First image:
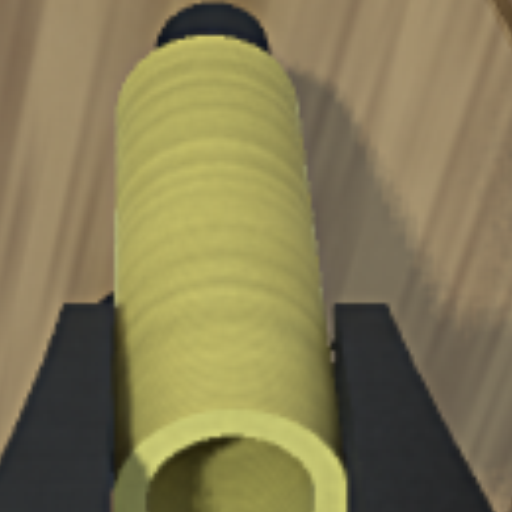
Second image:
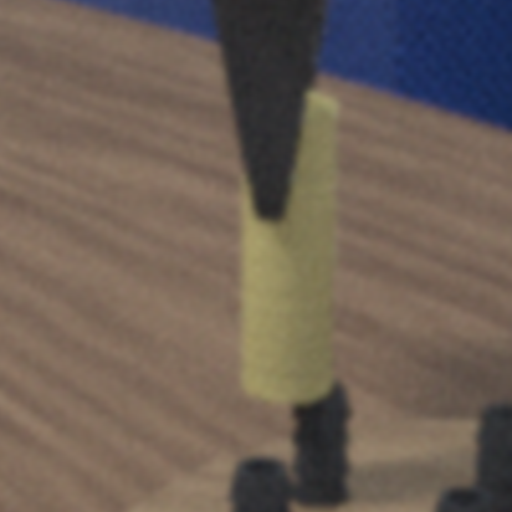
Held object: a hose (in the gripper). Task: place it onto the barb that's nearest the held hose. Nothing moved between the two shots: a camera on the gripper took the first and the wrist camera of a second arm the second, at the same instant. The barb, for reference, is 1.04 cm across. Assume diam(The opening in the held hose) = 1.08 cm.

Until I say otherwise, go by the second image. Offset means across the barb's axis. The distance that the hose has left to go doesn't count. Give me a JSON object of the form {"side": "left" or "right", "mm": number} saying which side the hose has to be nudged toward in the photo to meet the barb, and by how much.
{"side": "right", "mm": 6}
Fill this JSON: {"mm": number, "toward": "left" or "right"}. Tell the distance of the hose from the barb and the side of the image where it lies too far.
{"mm": 6, "toward": "left"}
